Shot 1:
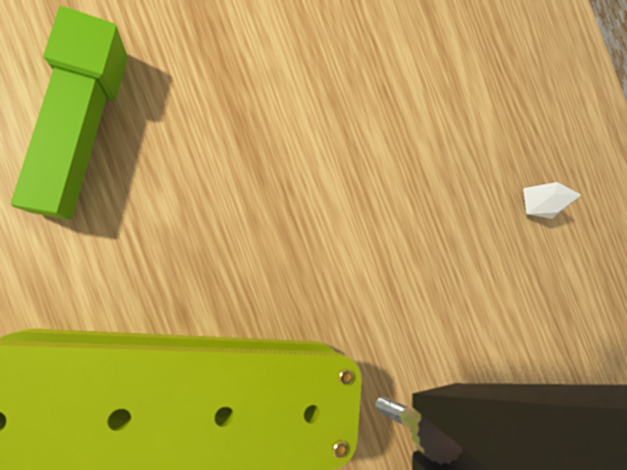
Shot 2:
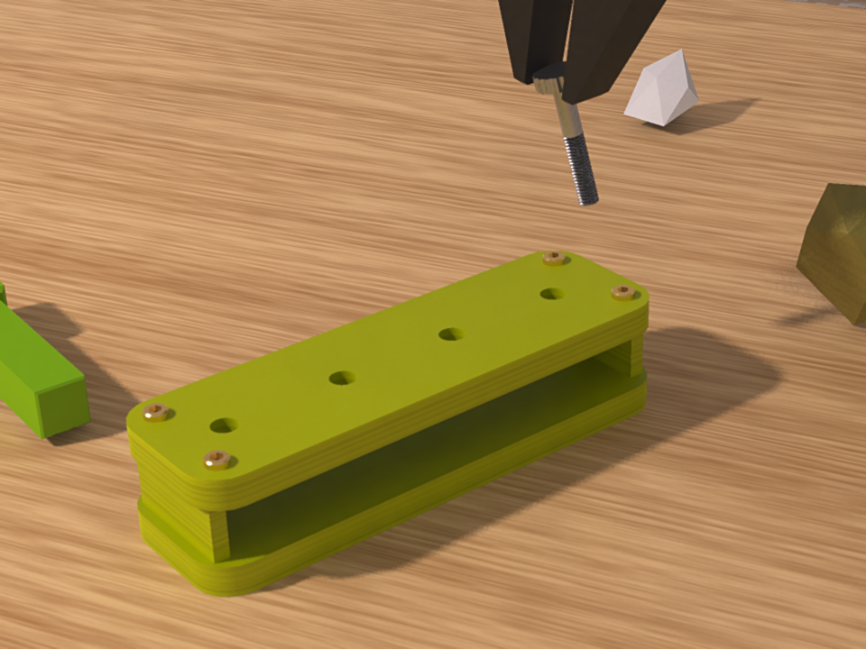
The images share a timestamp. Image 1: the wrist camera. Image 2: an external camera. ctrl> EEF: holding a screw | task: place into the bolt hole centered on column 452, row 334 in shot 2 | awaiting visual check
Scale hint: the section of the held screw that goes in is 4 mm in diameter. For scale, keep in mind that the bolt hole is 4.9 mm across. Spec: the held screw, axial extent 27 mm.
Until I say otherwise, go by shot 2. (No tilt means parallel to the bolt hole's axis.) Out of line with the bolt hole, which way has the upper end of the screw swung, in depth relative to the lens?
Away from the lens

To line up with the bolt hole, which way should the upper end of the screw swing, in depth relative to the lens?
Toward the lens

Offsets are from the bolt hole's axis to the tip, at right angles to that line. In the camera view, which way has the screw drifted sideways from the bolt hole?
To the right

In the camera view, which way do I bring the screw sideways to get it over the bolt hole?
To the left

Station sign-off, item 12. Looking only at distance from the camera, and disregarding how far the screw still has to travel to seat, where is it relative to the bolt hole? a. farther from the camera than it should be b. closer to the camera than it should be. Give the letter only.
a

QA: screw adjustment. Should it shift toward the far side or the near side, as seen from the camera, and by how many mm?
Near side, 30 mm

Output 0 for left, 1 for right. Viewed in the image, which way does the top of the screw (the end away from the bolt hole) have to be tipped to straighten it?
1

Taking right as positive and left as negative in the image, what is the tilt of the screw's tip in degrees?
12.9°
